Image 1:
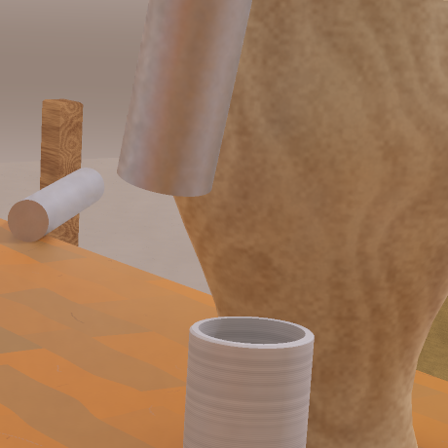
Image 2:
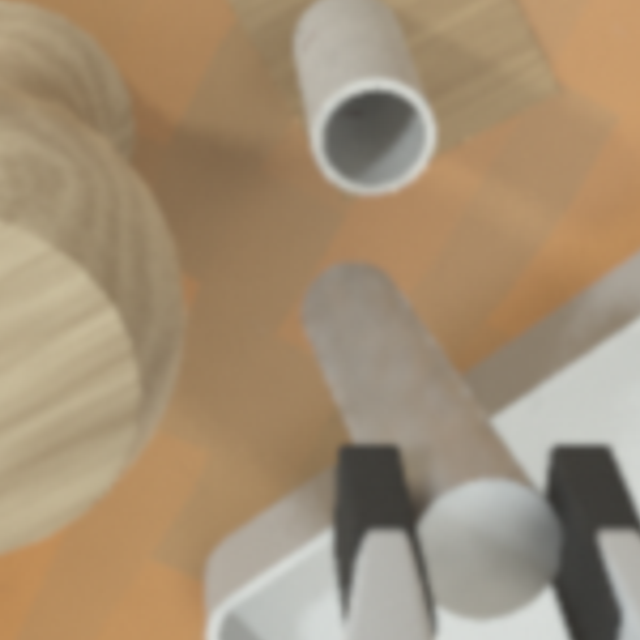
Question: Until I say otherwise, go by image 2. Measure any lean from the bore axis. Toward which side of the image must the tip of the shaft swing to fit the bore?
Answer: Right
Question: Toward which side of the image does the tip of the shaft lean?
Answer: Left
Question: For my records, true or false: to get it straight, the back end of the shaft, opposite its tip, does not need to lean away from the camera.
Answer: False
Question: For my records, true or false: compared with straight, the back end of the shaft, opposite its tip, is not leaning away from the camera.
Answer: True
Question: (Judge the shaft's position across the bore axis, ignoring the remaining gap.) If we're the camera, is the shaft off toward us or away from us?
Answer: away from us
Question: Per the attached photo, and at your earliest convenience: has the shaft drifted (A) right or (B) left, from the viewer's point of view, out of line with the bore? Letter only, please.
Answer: B
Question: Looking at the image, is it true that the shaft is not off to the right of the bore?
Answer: Yes
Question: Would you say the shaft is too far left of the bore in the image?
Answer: Yes
